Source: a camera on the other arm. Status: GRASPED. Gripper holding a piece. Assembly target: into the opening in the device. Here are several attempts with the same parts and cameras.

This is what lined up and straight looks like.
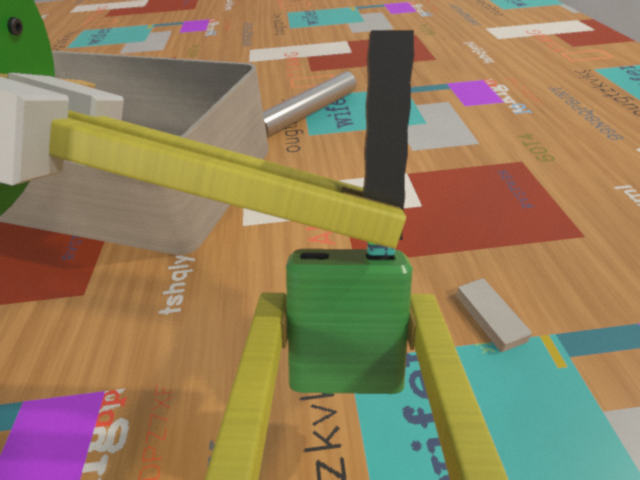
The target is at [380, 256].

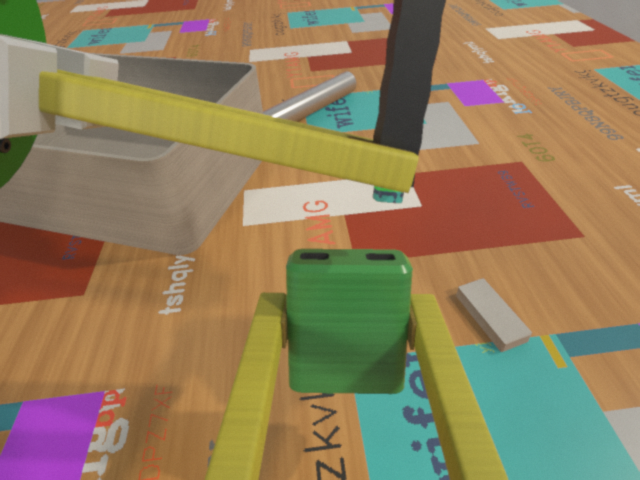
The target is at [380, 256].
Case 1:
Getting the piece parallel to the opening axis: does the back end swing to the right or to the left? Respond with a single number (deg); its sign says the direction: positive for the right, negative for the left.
-6
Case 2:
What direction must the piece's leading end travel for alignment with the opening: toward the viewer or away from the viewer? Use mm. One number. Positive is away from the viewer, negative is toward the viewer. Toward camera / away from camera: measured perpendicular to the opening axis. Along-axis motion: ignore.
1.4
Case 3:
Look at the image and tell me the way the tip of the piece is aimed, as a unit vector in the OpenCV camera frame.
[-0.11, 0.94, 0.31]

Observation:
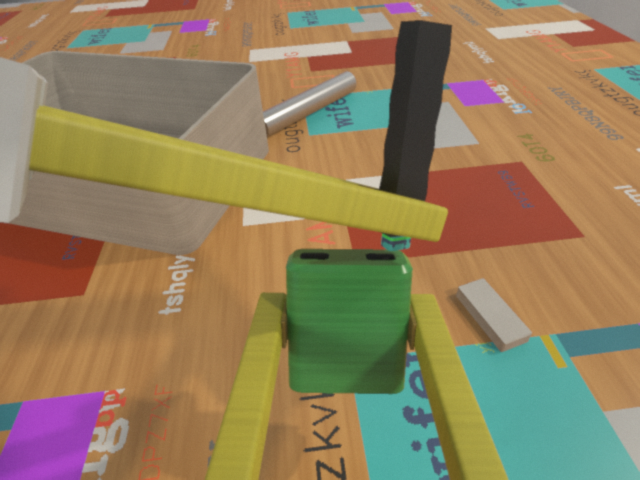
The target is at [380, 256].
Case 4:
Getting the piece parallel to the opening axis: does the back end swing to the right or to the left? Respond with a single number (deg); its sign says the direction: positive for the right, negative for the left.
-4
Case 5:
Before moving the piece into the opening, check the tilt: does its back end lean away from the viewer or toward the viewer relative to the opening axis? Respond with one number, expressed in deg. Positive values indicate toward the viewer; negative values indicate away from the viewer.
3
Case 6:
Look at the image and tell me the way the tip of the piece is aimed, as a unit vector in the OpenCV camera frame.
[-0.07, 0.93, 0.37]

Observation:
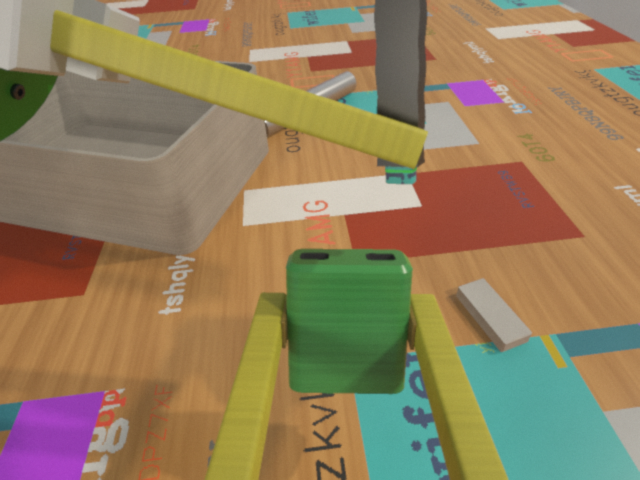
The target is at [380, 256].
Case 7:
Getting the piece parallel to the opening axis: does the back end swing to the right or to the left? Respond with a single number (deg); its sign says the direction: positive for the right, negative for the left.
3
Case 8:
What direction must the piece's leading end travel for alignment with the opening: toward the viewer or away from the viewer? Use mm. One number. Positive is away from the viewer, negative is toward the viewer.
0.8
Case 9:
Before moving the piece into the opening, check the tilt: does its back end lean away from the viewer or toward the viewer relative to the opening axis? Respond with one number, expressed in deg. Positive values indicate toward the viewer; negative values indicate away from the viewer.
2
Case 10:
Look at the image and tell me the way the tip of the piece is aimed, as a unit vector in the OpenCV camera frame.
[0.06, 0.94, 0.34]

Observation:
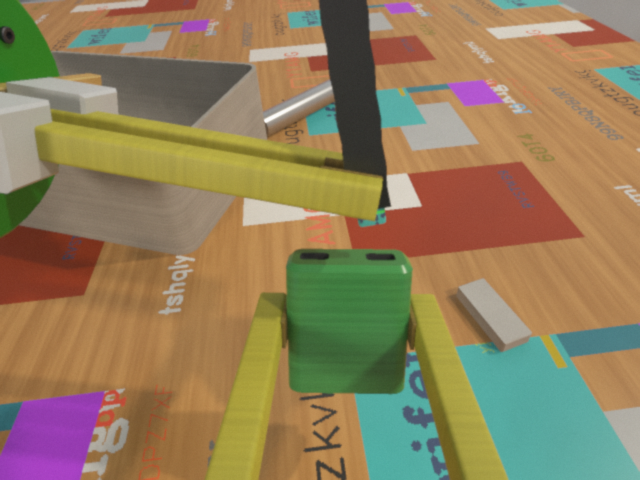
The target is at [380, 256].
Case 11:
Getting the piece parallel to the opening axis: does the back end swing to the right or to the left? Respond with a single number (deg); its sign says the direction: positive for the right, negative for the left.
9
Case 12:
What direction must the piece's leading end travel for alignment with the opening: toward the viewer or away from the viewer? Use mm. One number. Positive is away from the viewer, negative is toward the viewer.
1.3
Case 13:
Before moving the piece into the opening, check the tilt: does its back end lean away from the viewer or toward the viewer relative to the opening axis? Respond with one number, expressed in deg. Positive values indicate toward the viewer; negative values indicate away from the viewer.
7
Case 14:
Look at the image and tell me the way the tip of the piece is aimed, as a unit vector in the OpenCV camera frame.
[0.17, 0.90, 0.40]

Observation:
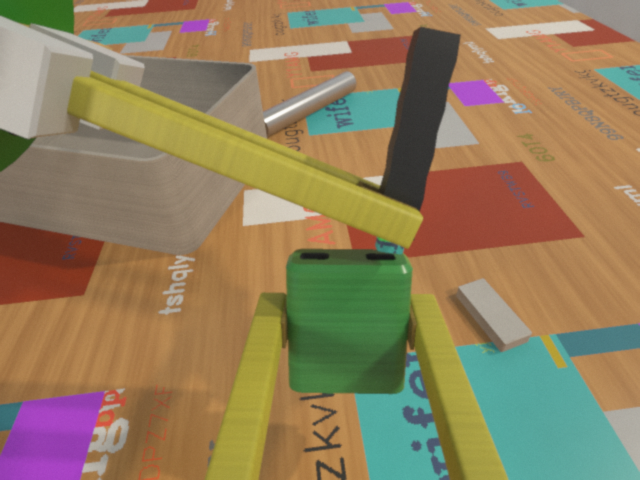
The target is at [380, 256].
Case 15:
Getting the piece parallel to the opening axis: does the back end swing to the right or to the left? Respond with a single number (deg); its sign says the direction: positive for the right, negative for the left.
-9
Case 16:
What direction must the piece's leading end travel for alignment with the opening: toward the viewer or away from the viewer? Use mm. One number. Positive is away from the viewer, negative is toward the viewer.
0.1
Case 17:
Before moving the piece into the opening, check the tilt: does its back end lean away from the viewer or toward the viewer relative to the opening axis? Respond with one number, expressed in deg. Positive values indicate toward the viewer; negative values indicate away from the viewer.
-2
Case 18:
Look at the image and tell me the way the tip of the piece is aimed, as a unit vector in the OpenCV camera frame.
[-0.16, 0.94, 0.29]

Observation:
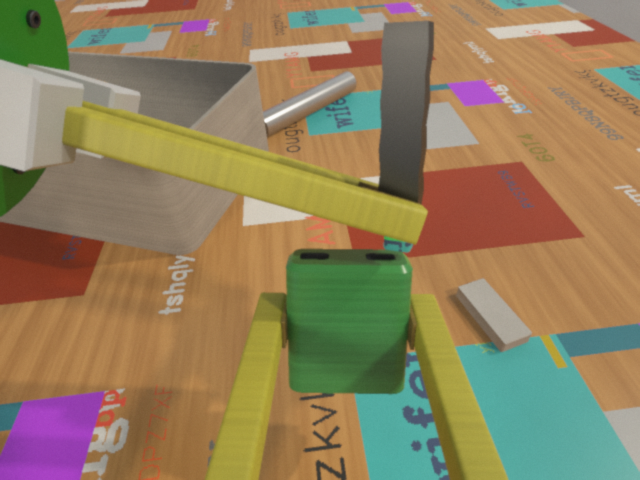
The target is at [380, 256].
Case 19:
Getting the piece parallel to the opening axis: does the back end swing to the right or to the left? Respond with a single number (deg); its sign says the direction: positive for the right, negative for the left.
1
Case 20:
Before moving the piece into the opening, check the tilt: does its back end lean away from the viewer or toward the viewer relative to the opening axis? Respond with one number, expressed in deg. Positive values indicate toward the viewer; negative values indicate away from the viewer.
6
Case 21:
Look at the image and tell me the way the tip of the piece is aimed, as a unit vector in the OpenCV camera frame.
[0.02, 0.92, 0.40]

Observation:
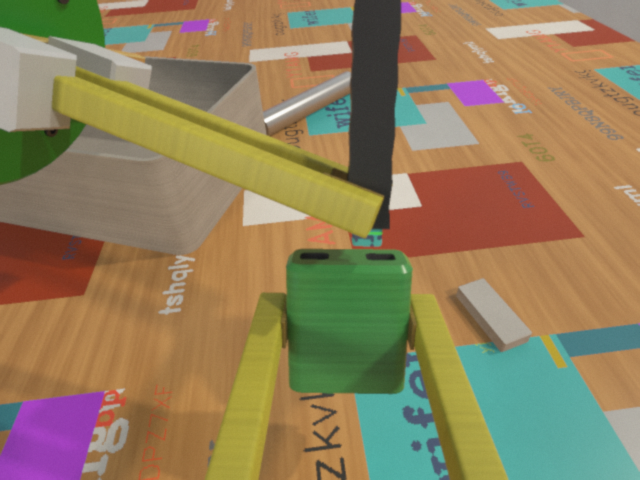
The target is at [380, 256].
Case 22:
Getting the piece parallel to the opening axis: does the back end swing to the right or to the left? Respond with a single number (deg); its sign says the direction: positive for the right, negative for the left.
0
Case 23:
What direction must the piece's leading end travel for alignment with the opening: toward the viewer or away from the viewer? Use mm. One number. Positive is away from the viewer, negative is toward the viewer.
10.0
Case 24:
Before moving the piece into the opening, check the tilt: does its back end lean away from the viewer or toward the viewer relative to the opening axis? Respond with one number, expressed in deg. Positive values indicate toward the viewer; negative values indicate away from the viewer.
-3
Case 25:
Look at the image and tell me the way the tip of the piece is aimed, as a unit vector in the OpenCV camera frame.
[-0.01, 0.96, 0.27]
